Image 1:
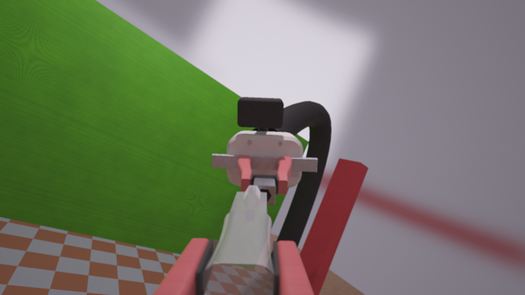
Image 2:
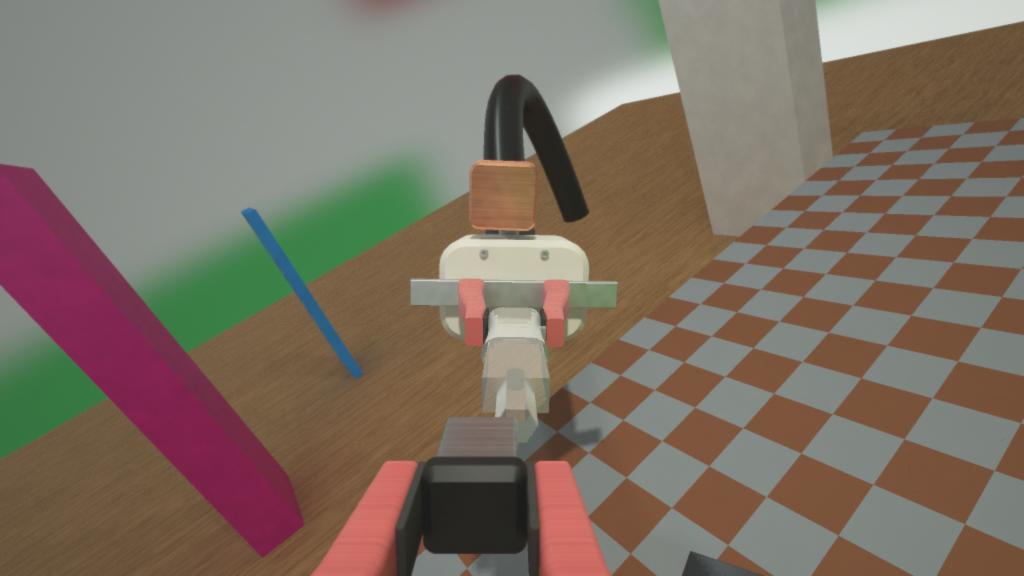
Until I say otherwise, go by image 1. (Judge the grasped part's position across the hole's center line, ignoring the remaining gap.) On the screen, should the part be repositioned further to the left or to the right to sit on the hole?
It should be repositioned further to the right.
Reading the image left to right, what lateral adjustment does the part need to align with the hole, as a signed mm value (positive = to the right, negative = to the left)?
+8 mm
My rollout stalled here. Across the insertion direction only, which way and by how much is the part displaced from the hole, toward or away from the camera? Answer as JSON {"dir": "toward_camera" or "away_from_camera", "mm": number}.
{"dir": "toward_camera", "mm": 3}
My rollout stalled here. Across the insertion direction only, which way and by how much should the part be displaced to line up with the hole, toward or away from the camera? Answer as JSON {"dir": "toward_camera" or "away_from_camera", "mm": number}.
{"dir": "away_from_camera", "mm": 3}
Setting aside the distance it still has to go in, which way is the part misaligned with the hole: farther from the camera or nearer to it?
Nearer
